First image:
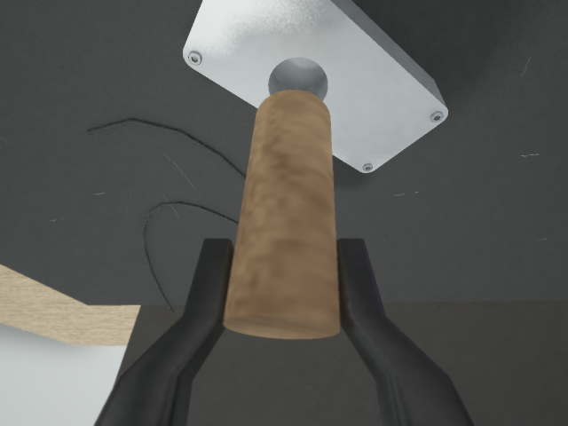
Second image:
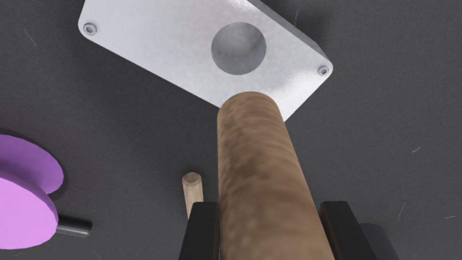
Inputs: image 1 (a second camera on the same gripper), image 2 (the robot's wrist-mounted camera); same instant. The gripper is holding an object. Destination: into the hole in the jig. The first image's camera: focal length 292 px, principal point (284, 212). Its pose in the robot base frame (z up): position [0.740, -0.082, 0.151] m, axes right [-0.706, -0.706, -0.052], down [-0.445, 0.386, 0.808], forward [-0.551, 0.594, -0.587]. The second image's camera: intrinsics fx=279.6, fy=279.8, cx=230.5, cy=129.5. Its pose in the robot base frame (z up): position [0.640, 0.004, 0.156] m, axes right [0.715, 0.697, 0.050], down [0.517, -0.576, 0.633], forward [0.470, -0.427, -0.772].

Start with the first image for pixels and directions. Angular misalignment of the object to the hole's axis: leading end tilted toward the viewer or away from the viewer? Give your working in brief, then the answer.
If it were straight, the object would be seen about 37° from end-on
It's seen about 41° from end-on
Its rear end leans 41 - 37 = 4° away from the viewer, so its leading end points toward the viewer
Final answer: toward
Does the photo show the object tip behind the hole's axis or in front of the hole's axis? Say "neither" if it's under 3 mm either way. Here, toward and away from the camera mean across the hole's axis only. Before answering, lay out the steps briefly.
The first image: leading end at (293, 122), hole at (297, 87)
The second image: leading end at (248, 119), hole at (238, 50)
Let g be the gap along the axis, d the offset away from the first image's camera, and s the offset to the right in the first image
s ≈ -1.3 mm
In the first image it looks 11.1 mm out along the axis: 0.51 g + 0.86 d + 0.01 s = 11.1
In the second image it looks 27.4 mm out along the axis: 0.4 g - 0.9 d - 0.16 s = 27.4
Solving: g = 41.6 mm, d = -11.7 mm
Final answer: in front
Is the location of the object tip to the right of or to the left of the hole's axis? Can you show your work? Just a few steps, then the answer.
Leading end at (293, 122), hole at (297, 87)
Gap along the axis ≈ 41.3 mm
Pushed straight in, it lands at (296, 62)
Its miss has a component of 2.9 px to the left
Scale that way ≈ 2.26 px/mm
Offset = 2.9 / 2.26 = 1.3 mm
Final answer: left
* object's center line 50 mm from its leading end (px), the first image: (285, 256)
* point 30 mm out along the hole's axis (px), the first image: (296, 129)
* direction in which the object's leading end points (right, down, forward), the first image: [0.06, -0.85, 0.53]
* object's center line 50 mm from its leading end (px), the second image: (268, 225)
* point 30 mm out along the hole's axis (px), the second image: (244, 80)
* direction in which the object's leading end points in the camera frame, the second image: [-0.05, -0.58, 0.81]
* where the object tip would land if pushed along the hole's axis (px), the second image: (240, 71)
